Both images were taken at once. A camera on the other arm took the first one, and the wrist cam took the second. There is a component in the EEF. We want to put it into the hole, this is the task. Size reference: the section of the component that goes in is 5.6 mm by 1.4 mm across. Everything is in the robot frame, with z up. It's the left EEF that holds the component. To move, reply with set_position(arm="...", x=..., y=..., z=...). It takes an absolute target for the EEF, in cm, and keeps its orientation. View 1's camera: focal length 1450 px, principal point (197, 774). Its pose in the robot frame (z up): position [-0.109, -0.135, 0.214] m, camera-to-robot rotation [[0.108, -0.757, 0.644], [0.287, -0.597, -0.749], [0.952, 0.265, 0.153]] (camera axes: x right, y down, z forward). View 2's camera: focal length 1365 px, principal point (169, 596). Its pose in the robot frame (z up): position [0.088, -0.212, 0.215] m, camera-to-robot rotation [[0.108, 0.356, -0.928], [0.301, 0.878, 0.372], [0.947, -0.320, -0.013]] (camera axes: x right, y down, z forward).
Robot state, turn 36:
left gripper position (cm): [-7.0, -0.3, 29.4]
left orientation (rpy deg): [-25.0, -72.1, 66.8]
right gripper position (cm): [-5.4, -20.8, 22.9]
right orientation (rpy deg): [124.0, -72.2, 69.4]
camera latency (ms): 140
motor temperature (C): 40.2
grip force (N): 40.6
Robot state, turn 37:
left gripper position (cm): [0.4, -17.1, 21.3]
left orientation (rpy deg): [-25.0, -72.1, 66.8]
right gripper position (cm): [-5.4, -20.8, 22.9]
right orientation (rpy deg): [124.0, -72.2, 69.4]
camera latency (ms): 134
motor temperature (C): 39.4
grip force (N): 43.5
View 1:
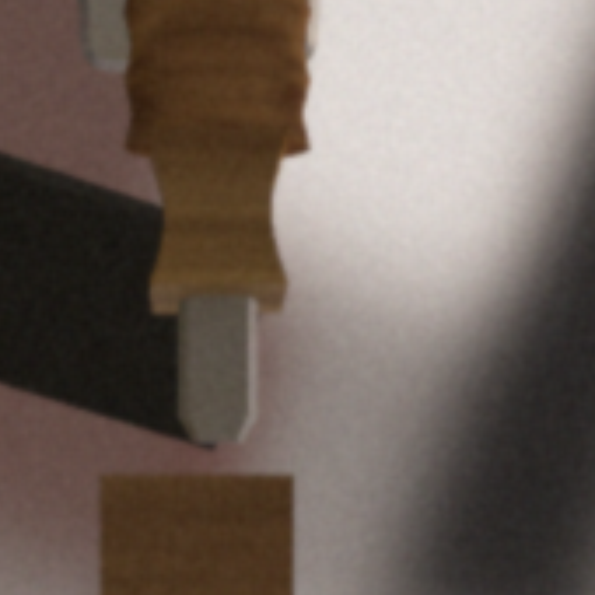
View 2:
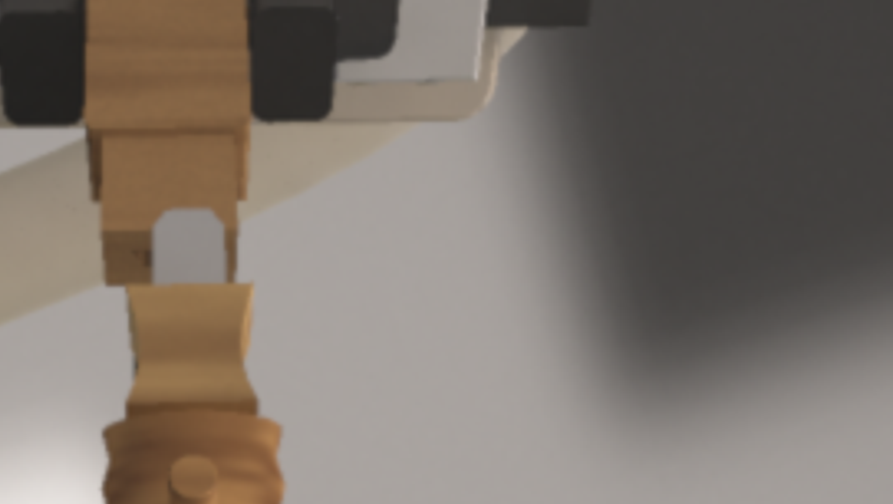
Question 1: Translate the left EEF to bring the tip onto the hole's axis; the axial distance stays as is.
set_position(arm="left", x=-0.3, y=-16.3, z=21.0)
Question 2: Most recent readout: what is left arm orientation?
[-25.0, -72.1, 66.8]
